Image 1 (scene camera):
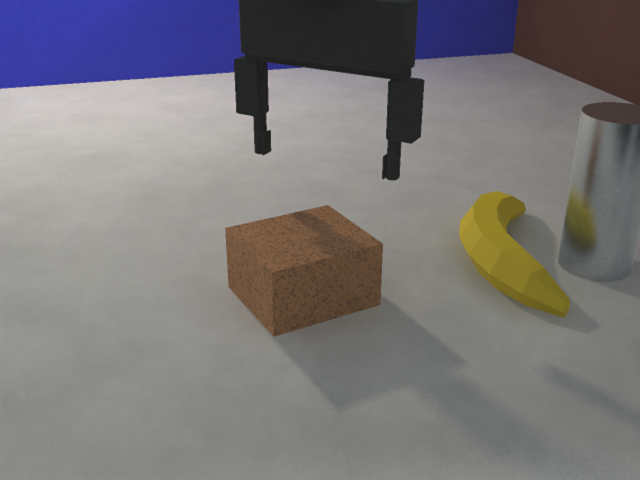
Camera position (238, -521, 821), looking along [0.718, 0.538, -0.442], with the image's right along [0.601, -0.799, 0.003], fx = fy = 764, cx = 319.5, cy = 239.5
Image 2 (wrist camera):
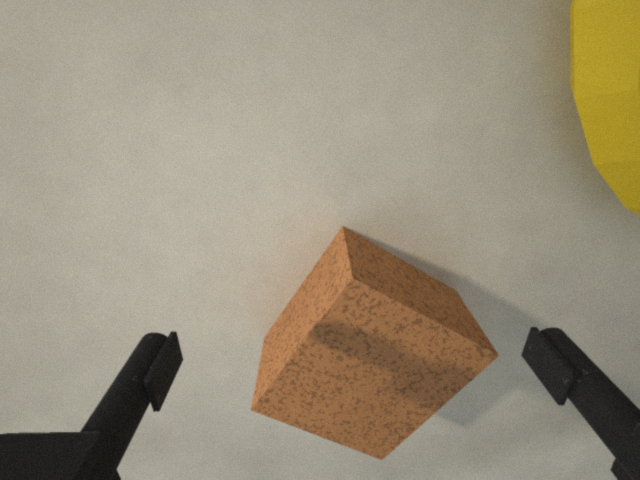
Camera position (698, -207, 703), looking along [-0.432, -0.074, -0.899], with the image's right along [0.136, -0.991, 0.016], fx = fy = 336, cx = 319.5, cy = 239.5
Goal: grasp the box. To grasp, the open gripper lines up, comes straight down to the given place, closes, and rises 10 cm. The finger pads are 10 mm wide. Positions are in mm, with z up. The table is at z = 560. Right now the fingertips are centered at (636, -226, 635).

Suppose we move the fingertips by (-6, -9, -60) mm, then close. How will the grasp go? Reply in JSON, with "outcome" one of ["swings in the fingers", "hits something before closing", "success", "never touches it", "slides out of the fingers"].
{"outcome": "slides out of the fingers"}
